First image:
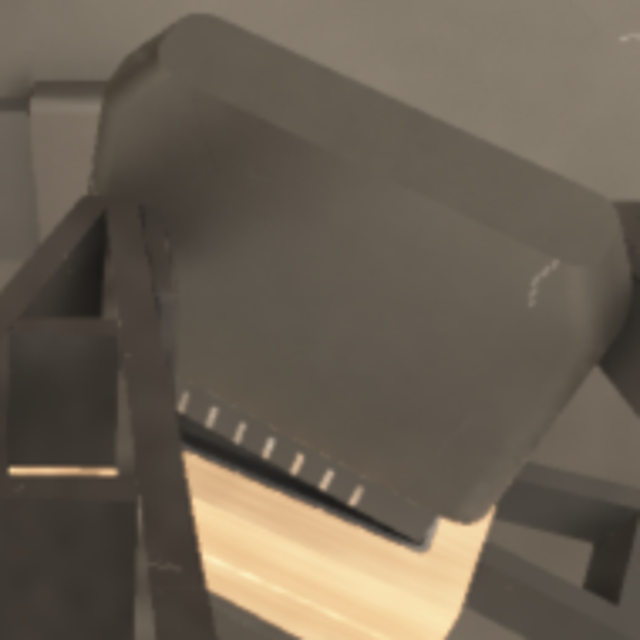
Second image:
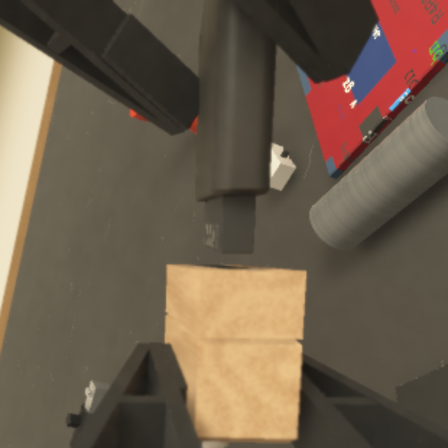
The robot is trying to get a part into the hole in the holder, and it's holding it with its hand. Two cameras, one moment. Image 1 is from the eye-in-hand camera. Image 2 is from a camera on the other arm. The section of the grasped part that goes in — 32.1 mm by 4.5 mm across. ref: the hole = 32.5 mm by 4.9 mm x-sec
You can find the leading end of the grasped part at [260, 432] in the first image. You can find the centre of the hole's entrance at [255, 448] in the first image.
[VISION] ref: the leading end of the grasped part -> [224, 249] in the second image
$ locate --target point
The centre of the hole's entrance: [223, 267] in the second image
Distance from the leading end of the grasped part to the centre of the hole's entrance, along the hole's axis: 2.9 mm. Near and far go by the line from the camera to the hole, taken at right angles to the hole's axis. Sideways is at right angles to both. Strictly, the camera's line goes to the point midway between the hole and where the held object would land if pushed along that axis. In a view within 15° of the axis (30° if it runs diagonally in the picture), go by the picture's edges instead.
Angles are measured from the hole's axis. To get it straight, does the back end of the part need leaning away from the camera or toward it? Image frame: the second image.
Away from the camera
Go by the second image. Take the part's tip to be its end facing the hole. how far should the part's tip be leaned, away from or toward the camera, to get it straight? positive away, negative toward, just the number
-2.6°
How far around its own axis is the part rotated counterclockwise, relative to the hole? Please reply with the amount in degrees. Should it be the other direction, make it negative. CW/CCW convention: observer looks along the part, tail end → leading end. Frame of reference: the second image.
-4.6
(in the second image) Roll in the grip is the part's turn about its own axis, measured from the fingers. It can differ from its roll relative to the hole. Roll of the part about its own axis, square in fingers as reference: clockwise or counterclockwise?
clockwise
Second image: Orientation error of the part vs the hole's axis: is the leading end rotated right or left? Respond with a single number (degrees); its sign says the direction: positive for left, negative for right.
-0.4
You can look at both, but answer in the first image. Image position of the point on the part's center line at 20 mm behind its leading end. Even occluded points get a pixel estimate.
[308, 313]
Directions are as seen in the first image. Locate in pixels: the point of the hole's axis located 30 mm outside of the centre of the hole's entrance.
[313, 253]
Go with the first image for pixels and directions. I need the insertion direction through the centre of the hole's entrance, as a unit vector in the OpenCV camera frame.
[-0.01, 0.61, 0.79]
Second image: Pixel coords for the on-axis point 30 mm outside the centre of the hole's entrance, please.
[231, 76]
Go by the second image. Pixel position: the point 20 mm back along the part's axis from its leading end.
[229, 121]
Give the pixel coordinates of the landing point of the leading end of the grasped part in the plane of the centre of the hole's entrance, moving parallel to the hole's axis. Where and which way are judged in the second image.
[224, 267]
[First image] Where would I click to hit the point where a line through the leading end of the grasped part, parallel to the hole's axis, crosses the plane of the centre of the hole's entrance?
[255, 448]
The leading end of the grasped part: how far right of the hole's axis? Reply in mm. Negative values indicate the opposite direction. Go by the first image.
0
